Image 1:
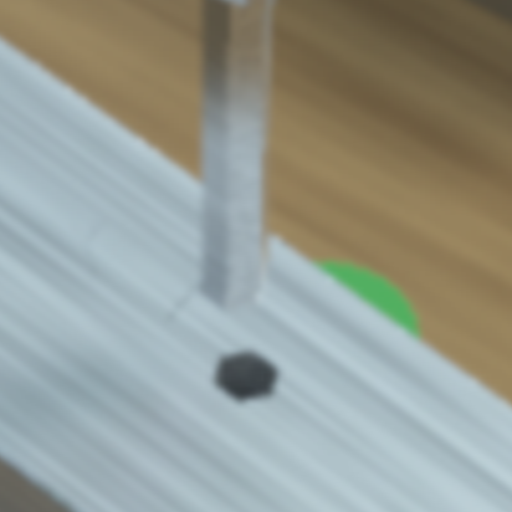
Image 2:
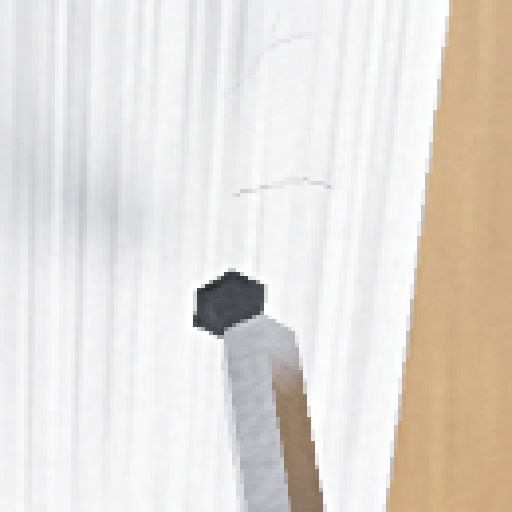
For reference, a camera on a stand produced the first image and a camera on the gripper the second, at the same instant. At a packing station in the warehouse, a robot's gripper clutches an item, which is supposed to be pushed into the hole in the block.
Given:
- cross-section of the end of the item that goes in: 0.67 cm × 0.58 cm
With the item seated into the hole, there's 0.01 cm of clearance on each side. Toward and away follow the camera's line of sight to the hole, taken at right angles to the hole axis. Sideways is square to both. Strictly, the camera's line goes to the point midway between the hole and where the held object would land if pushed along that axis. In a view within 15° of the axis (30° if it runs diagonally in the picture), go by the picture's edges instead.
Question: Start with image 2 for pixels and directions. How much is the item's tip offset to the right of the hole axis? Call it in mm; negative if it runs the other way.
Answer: 1.0

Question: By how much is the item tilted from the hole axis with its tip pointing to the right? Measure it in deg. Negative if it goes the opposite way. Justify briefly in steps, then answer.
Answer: Tip at (258, 346)
10 mm back along its center line: (268, 418)
If it were straight, that would be at (284, 414)
The difference has a component of 16.2 px to the left
At about 13.11 px/mm, that's 16.2 / 13.11 = 1.2 mm
Its tail end leans asin(1.2 / 10) = 7° that way, so its tip points to the right
So: 7

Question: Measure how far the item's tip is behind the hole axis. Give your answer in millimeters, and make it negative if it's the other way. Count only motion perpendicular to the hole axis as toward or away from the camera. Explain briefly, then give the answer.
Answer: Image 2: tip at (258, 346), hole at (229, 305)
Image 1: tip at (234, 287), hole at (245, 375)
Let g be the gap along the axis, d the offset away from image 2's camera, and s the offset to the right in image 2
s ≈ 1.0 mm
In image 2 it looks 3.8 mm out along the axis: 0.55 g + 0.84 d = 3.8
In image 1 it looks 8.2 mm out along the axis: 0.66 g - 0.21 d + 0.72 s = 8.2
Solving: g = 10.6 mm, d = -2.4 mm
So: -2.4
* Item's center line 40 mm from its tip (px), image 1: (237, 25)
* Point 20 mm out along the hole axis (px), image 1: (260, 235)
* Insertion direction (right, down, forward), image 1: [-0.10, 0.76, 0.64]
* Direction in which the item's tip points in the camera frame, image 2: [0.00, -0.69, 0.73]
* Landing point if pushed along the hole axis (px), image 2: (232, 278)
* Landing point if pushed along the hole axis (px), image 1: (226, 361)
